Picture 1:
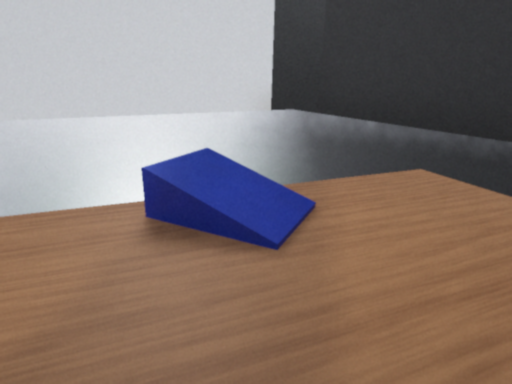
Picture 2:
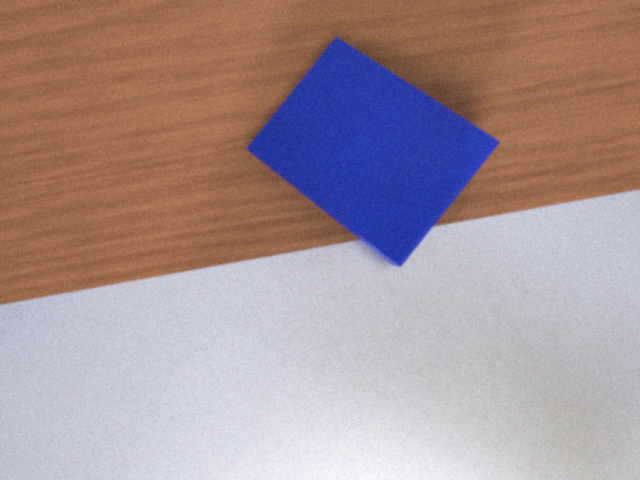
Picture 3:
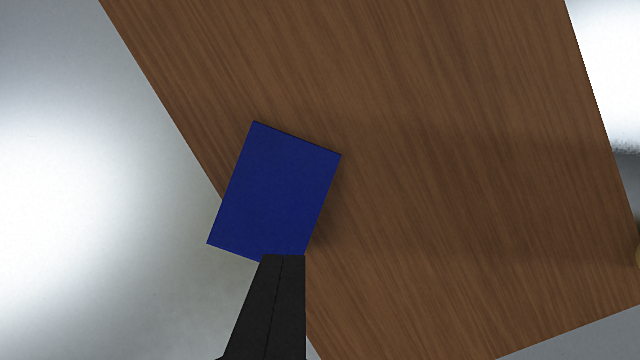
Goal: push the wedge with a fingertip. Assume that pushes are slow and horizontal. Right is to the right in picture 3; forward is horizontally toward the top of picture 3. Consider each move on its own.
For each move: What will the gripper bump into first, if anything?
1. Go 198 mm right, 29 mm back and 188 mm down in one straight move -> The table
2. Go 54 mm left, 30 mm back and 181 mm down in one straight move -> The wedge
